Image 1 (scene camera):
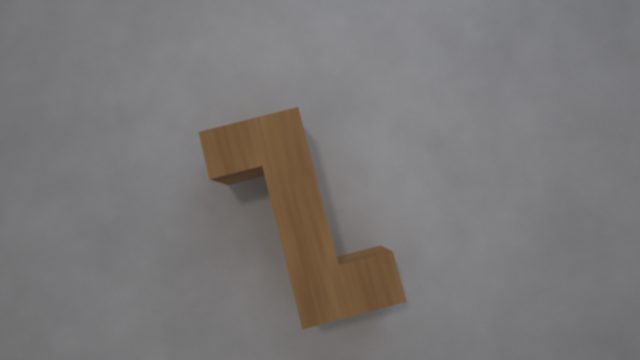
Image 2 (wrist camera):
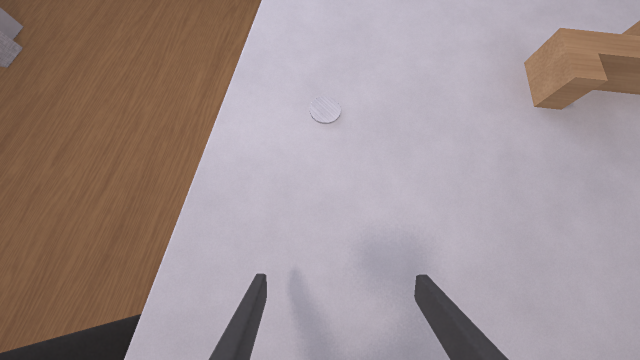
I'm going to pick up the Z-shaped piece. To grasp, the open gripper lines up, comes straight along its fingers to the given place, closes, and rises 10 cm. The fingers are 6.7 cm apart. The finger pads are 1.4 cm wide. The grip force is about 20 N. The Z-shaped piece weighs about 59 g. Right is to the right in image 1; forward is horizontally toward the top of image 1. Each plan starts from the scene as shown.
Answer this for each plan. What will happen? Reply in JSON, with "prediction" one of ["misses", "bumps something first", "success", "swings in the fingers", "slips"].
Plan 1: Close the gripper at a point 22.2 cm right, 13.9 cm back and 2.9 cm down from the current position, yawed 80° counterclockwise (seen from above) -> {"prediction": "success"}
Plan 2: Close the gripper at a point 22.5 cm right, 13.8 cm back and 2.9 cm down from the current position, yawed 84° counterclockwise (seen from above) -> {"prediction": "success"}
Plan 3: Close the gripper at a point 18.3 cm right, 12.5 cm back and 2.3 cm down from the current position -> {"prediction": "success"}
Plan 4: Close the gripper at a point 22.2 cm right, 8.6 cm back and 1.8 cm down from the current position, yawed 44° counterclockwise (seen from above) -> {"prediction": "slips"}
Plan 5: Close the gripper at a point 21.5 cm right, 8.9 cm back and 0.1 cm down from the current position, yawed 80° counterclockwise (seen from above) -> {"prediction": "misses"}
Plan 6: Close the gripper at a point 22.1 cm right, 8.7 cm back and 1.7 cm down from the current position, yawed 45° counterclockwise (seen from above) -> {"prediction": "slips"}
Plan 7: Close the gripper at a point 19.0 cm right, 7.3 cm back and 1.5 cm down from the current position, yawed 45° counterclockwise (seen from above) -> {"prediction": "bumps something first"}
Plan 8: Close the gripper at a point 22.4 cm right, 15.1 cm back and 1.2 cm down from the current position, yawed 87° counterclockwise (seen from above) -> {"prediction": "success"}
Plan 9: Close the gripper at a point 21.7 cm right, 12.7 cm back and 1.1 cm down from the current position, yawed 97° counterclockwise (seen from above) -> {"prediction": "success"}
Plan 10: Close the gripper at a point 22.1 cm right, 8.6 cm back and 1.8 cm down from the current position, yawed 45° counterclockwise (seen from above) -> {"prediction": "slips"}
